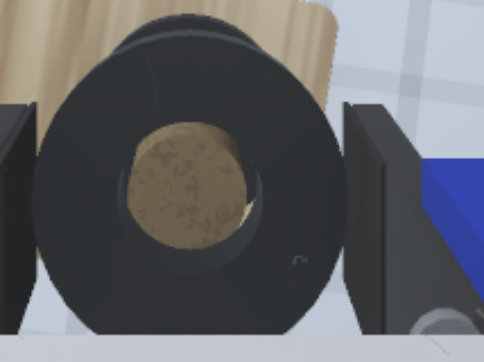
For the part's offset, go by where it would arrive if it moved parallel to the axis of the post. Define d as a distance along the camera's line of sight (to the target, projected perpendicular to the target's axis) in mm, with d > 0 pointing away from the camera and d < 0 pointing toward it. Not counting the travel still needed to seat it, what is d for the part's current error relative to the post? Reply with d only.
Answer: -3.8

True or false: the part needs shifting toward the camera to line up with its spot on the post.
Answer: False
